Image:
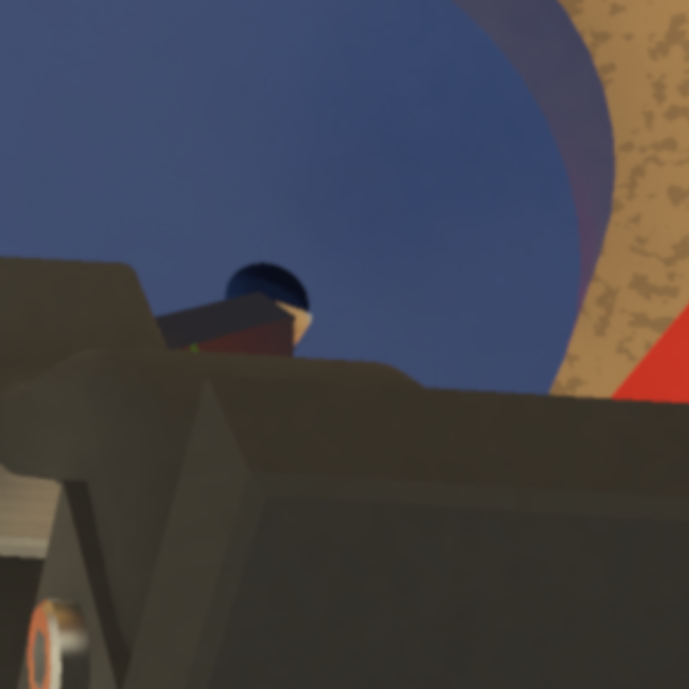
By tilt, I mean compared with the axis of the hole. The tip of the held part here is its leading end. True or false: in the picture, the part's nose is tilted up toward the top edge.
False
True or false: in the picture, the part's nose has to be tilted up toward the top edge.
True
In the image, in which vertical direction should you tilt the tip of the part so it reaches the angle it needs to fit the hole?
Up
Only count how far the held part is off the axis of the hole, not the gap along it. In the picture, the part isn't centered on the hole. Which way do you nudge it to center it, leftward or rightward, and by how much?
Leftward, 7.5 mm
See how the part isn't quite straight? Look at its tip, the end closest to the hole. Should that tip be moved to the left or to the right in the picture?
Left
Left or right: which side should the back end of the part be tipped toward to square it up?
Right
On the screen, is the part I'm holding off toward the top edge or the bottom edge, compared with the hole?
top
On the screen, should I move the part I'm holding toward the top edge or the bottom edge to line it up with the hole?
bottom
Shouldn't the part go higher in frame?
No
